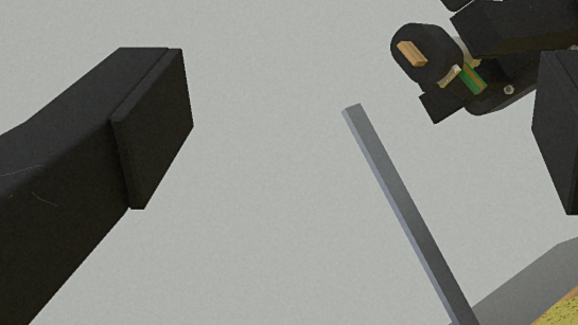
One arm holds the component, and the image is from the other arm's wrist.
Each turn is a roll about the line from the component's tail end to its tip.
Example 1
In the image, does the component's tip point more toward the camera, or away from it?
Toward

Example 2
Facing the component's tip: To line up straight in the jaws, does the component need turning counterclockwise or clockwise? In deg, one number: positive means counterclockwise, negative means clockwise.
-11

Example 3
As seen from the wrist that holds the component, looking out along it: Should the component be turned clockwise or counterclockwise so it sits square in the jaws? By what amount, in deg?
Counterclockwise, 11°

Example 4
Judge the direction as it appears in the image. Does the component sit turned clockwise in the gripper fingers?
No
